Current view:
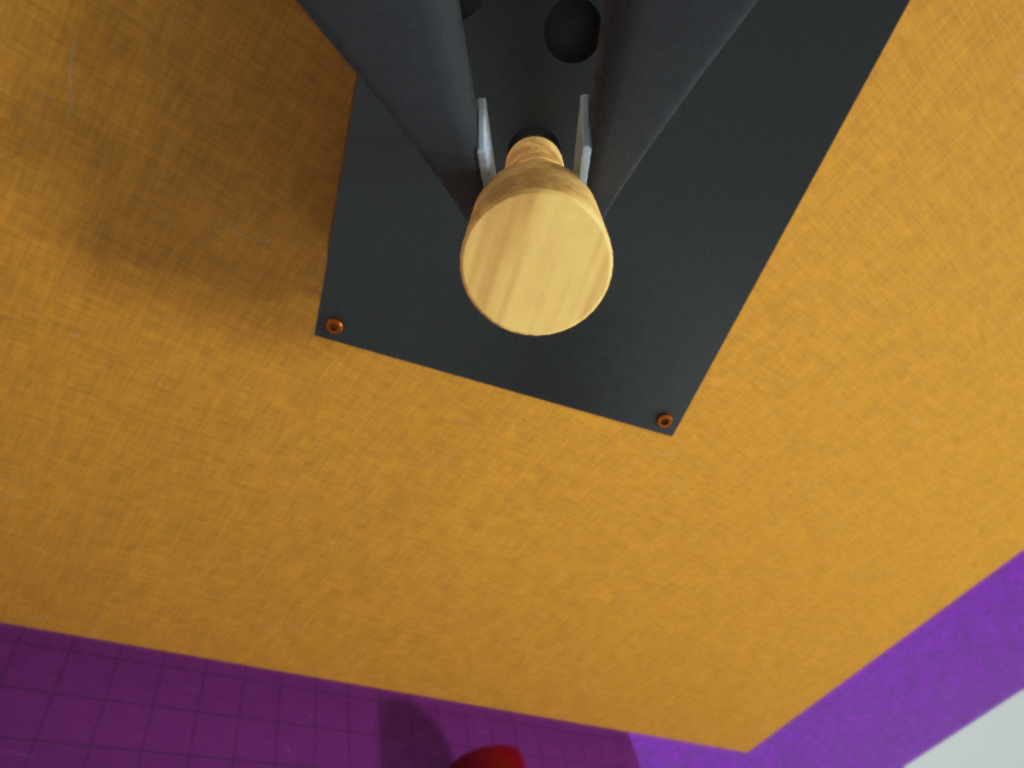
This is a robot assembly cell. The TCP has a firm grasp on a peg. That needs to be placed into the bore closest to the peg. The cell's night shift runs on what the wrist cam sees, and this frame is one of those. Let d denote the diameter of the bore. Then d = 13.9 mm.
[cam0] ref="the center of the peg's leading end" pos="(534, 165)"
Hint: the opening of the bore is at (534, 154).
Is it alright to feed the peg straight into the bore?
Yes. It's lined up and straight, so slide it straight in.
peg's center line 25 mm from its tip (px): (534, 189)
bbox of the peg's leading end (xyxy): [513, 143, 554, 186]
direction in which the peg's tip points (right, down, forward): [0.02, -0.50, 0.87]

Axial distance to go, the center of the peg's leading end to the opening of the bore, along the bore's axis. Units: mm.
Hard to tell from nearly end-on: about 7 to 25 mm. A side view would settle it.
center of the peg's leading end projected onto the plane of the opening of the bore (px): (534, 154)
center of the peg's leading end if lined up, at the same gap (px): (534, 165)
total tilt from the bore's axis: 0°
